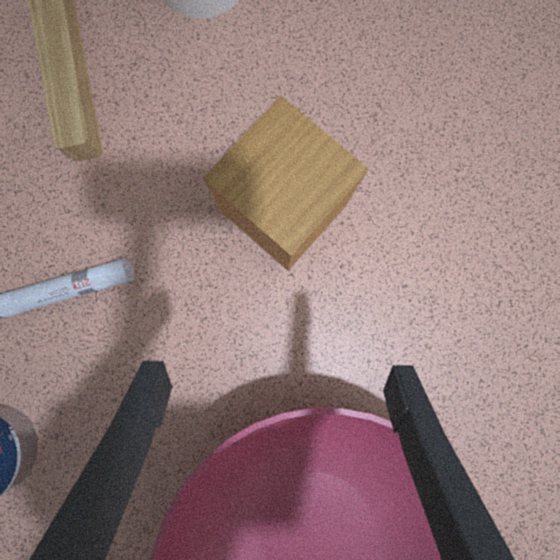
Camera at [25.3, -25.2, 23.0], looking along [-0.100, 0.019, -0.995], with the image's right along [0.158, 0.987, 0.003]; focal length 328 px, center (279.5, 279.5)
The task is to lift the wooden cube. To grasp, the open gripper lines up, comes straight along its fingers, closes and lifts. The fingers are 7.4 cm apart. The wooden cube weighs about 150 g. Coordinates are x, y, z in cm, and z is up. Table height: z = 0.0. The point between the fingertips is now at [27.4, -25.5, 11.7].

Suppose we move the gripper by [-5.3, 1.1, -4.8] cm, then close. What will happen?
The fingers miss it, and close on air.

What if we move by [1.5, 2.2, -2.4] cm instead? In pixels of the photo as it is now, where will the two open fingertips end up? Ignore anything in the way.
[246, 391] and [427, 394]

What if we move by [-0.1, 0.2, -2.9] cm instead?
[195, 359] and [368, 362]
